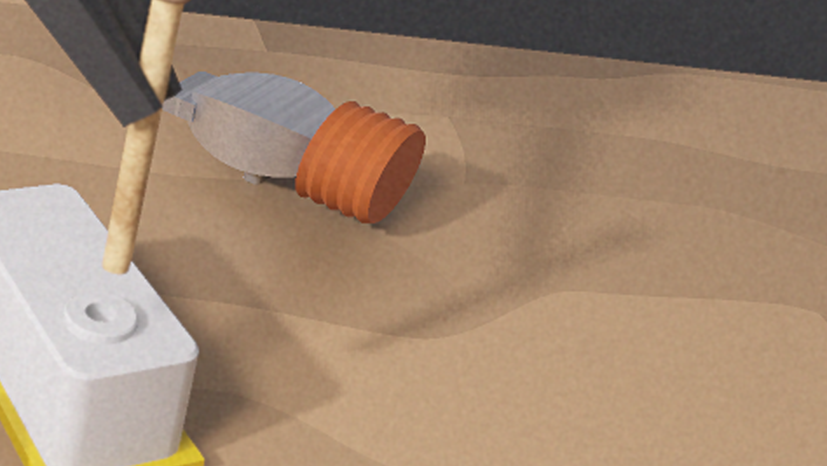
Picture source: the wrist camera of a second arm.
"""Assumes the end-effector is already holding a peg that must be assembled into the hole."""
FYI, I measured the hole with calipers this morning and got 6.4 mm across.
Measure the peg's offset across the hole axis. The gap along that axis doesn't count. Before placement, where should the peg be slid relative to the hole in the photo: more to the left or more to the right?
It should be slid more to the left.
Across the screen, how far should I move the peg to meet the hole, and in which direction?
1 mm to the left
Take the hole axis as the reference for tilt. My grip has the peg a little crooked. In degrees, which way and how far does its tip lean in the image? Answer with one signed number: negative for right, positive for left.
2°
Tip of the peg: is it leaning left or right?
Left.
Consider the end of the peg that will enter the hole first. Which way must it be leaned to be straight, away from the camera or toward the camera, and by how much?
Away from the camera, 4°
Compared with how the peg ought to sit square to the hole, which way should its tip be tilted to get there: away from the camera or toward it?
Away from the camera
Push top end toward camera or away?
toward
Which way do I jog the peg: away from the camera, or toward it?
away
